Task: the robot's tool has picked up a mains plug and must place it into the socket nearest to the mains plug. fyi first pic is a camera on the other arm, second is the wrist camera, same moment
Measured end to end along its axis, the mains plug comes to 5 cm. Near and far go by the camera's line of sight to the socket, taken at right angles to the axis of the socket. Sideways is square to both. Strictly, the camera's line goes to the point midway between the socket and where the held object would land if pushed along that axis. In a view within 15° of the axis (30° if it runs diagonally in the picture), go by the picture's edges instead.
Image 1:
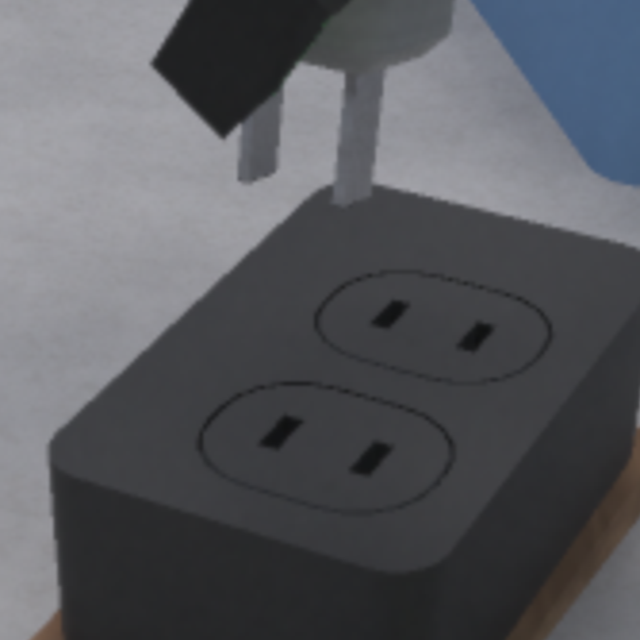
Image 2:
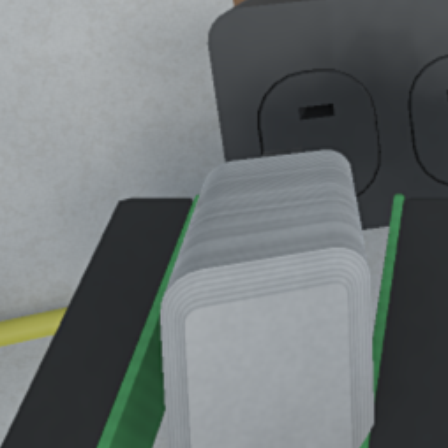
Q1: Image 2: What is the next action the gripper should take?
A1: Swing the mains plug's back end 9 deg left and 7 deg farther from the camera, pivoting on its leading end. Twist it 5 deg counterclockwise, as seen from its back end. Move the mains plug 0.0020 m right and 0.0035 m farther from the camera. Then slide it straight in.
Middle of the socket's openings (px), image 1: (325, 445)
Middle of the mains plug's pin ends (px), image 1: (303, 191)
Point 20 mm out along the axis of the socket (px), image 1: (330, 299)
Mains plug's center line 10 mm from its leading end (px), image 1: (312, 99)
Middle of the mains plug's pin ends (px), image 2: (284, 187)
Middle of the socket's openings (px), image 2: (319, 139)
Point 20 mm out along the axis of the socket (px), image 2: (301, 178)
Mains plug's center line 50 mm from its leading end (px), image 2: (272, 385)
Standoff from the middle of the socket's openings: 0.0324 m
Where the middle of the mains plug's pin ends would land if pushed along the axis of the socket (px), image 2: (318, 121)
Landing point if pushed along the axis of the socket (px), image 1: (297, 436)

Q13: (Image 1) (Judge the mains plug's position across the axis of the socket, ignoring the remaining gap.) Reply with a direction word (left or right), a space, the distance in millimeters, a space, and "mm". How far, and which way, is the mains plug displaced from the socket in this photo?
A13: left 3.6 mm

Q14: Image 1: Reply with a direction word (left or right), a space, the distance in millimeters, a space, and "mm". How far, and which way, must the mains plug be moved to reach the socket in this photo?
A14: right 3.6 mm
